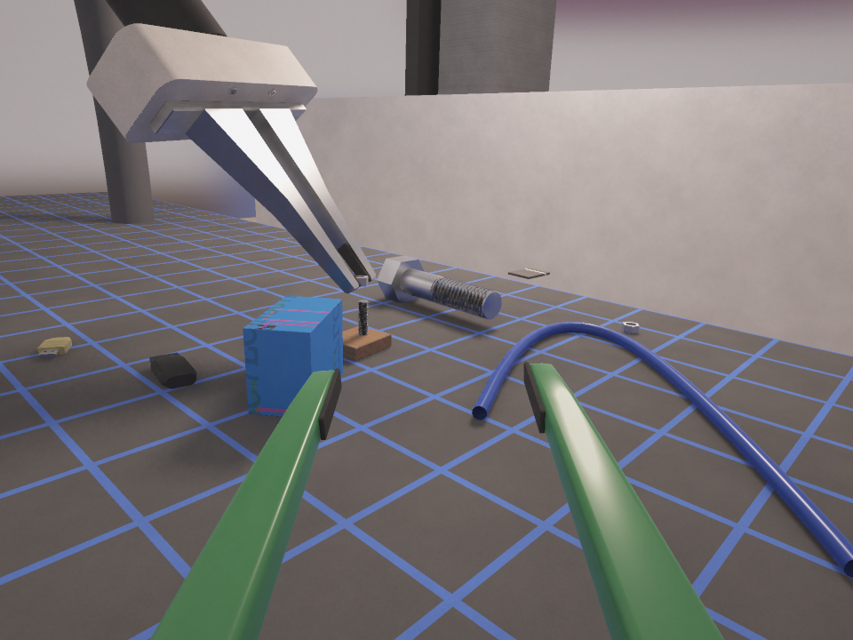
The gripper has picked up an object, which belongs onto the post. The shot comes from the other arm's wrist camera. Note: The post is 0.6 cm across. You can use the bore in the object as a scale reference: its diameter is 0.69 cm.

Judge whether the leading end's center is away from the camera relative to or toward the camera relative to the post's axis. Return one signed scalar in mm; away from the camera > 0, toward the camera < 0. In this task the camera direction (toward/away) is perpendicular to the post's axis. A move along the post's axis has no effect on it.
1.3
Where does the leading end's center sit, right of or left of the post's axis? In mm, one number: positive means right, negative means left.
-2.4
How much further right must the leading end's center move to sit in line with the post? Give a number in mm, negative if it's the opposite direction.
2.4
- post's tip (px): (363, 300)
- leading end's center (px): (358, 285)
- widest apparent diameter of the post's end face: 10 px
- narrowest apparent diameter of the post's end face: 3 px
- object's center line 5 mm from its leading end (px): (359, 276)
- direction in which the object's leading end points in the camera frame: [-0.05, 0.97, 0.25]
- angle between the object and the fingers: 40.8°
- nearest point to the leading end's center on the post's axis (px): (363, 285)
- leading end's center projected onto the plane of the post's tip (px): (358, 300)
